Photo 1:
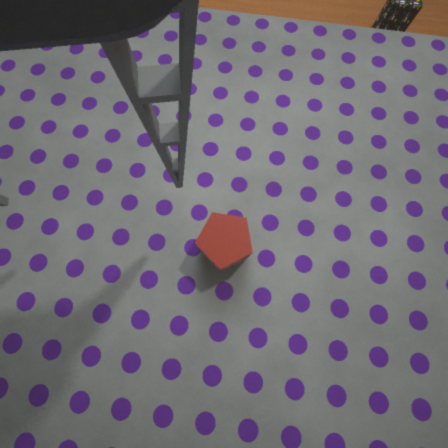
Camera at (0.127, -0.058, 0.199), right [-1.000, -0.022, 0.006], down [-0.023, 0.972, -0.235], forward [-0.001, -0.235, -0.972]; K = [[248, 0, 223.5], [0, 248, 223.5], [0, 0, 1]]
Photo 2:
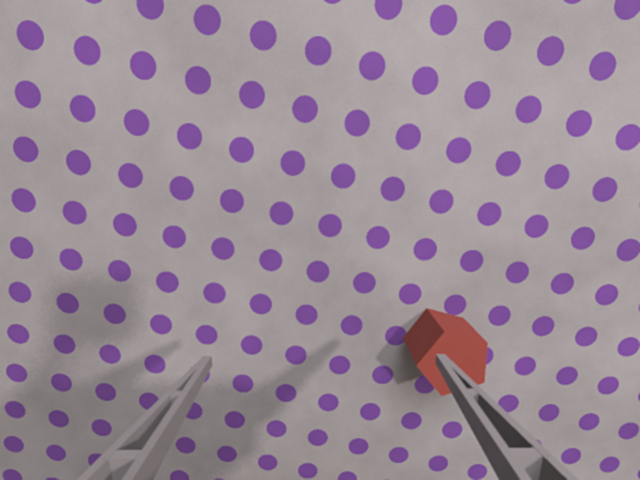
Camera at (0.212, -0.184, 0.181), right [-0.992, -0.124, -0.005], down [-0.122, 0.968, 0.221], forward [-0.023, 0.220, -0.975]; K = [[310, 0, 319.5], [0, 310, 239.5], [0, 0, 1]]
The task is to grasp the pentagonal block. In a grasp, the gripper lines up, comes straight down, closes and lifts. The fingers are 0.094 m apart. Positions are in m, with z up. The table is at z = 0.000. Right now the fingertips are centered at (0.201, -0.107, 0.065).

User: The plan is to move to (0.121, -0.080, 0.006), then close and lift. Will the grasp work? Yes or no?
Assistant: Yes

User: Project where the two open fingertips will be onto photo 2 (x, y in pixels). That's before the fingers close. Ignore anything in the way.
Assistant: (368, 354) and (517, 353)

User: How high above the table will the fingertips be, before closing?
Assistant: 0.006 m
